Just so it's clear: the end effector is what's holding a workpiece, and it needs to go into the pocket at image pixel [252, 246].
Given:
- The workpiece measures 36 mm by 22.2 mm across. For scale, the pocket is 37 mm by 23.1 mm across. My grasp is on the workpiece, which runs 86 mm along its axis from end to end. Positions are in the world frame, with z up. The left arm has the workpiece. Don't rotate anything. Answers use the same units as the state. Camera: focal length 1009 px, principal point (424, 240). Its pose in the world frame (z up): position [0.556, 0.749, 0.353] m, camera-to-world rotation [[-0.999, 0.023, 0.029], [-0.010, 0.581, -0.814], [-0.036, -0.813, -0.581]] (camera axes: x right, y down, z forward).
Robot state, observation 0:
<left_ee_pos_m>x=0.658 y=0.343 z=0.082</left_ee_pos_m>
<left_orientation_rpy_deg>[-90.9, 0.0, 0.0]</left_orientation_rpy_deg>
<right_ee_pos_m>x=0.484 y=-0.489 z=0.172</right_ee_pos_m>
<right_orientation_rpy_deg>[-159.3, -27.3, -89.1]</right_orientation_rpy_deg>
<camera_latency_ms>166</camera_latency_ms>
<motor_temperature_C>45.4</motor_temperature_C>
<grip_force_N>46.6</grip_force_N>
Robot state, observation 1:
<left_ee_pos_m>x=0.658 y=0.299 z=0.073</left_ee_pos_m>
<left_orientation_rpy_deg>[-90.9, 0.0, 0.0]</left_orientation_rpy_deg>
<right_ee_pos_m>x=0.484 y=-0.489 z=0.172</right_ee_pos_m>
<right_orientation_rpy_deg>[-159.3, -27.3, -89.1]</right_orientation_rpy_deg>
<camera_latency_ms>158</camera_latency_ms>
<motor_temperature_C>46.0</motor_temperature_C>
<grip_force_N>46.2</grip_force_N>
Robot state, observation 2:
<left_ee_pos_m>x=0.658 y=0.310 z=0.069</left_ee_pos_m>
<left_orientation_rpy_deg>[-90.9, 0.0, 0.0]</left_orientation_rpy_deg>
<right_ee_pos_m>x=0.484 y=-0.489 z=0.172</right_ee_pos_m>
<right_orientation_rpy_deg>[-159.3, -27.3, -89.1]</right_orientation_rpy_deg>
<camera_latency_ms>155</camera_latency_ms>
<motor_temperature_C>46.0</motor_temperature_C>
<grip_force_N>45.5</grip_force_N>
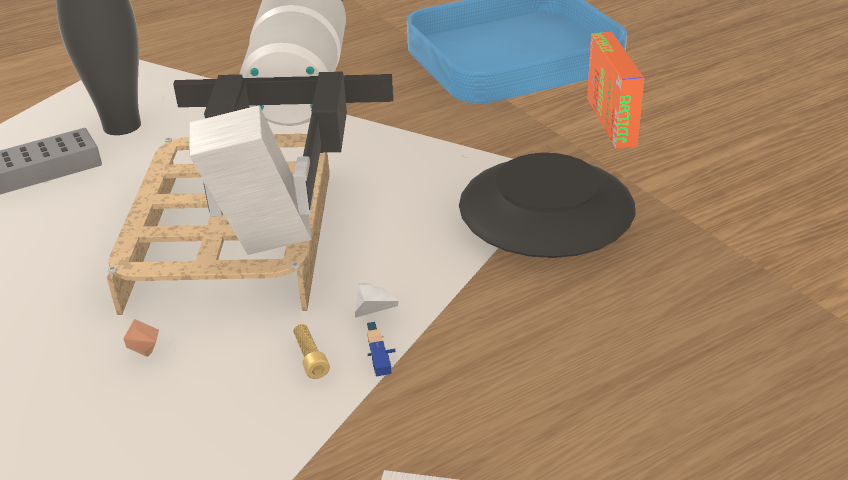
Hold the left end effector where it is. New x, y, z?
x=0.658 y=0.310 z=0.069
